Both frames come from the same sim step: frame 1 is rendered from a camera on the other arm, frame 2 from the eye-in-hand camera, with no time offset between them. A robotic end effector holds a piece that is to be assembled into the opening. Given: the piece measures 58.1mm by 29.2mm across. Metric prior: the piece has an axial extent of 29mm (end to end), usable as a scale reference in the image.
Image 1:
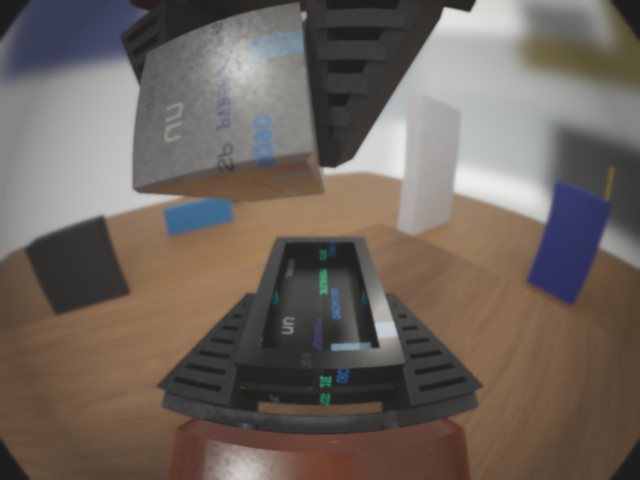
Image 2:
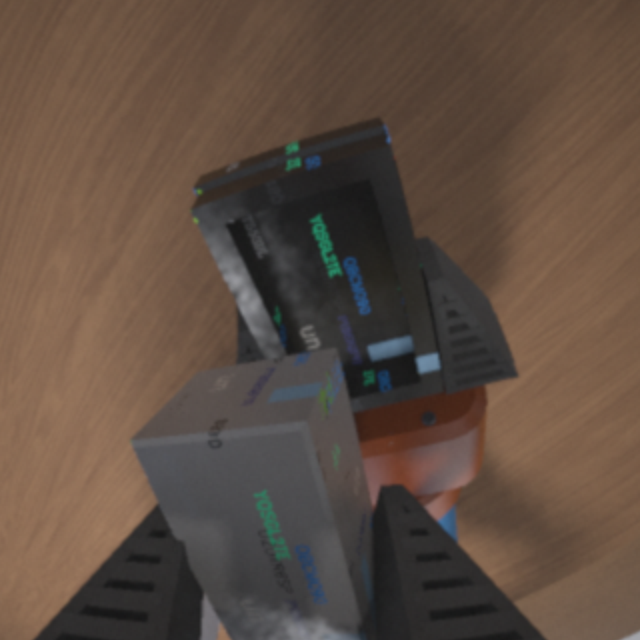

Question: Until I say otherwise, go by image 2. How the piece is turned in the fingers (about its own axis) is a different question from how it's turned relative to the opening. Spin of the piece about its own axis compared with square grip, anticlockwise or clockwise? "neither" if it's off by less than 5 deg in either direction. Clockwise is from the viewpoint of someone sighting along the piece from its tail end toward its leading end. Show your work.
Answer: Across its leading end, its midline runs from [244, 484] to [362, 475]
Square in the fingers, that would run from [241, 472] to [363, 488]
So it's rolled about 15° anticlockwise
=> Anticlockwise
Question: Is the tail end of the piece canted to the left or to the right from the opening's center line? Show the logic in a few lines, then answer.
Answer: Leading end at [301, 480]
20 mm back along its center line: [277, 543]
If it were straight, that would be at [299, 564]
The difference has a component of 19.4 px to the left
At about 5.27 px/mm, that's 19.4 / 5.27 = 3.7 mm
Its tail end leans asin(3.7 / 20) = 11° that way, so its leading end points to the right
=> Left
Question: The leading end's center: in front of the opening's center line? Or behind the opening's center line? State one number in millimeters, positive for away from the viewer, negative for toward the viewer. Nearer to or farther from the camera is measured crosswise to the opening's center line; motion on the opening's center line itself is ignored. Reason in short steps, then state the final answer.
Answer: Image 2: leading end at [301, 480], opening at [336, 311]
Image 1: leading end at [264, 192], opening at [319, 281]
Let g be the gap along the axis, d the offset away from image 2's camera, and s the offset to the right in image 2
s ≈ -9.3 mm
In image 2 it looks 35.6 mm out along the axis: 0.57 g + 0.82 d + 0.06 s = 35.6
In image 1 it looks 21.6 mm out along the axis: 0.79 g - 0.59 d - 0.17 s = 21.6
Solving: g = 38.4 mm, d = 17.4 mm
=> +17.4
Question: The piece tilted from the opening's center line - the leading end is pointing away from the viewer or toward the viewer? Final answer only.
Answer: Away
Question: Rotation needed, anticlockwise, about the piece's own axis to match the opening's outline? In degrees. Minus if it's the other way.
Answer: +2
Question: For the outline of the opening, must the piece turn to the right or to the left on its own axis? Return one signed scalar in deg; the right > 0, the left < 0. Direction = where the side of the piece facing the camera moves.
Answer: -2
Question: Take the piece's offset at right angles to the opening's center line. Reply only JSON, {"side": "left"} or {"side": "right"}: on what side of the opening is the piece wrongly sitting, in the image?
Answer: {"side": "left"}
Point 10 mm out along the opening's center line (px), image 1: [319, 258]
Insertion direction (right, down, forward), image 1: [0.00, 0.89, 0.46]
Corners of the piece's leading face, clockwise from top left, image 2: [204, 373], [333, 351], [381, 566], [277, 569]
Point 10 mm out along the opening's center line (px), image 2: [339, 335]
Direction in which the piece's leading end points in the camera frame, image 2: [0.25, -0.41, 0.88]
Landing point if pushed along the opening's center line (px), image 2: [303, 364]
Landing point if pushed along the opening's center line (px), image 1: [278, 307]
